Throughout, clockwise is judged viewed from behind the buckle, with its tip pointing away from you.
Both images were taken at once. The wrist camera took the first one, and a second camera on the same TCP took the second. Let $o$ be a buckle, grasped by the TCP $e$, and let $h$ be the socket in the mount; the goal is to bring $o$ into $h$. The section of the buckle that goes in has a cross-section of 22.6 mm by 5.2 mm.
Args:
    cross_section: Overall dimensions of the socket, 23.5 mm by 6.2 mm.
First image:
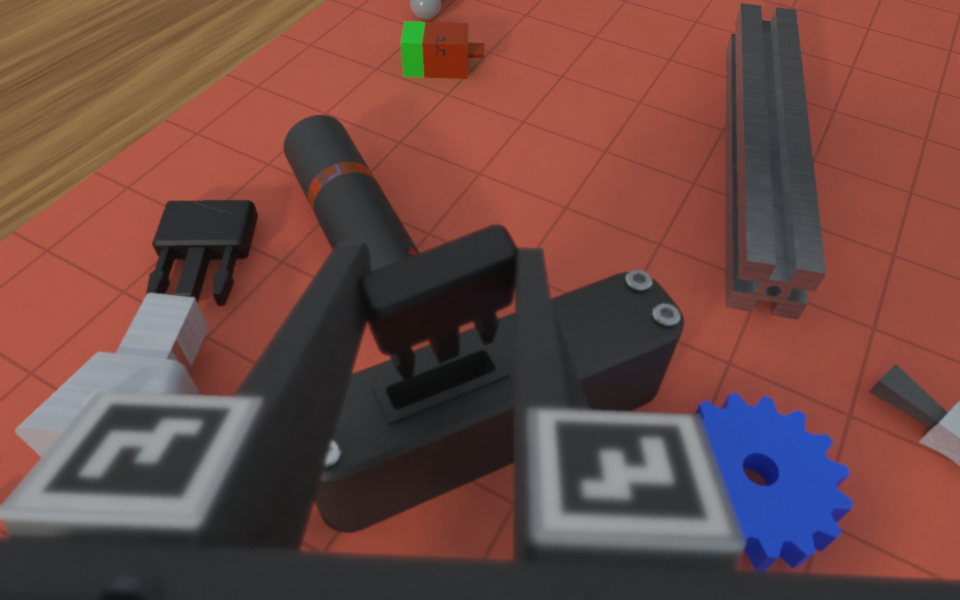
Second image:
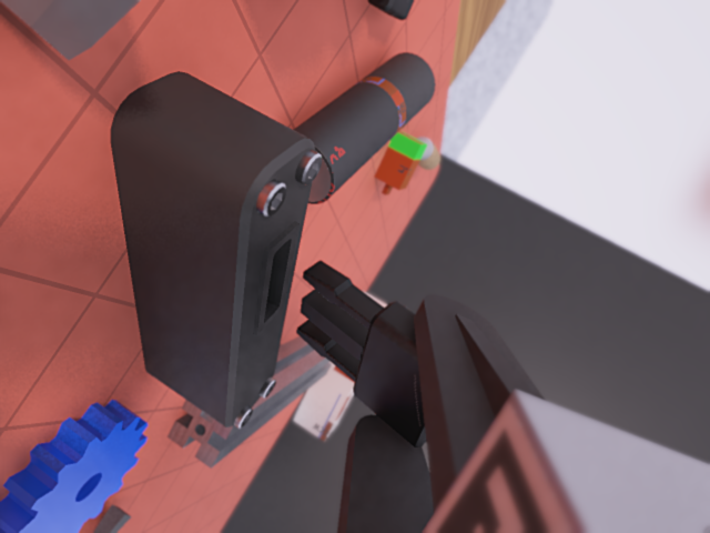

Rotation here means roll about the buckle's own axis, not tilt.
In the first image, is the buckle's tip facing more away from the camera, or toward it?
Away

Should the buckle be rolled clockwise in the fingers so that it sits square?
Yes

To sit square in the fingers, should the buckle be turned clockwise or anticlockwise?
Clockwise

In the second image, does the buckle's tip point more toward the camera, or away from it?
Away
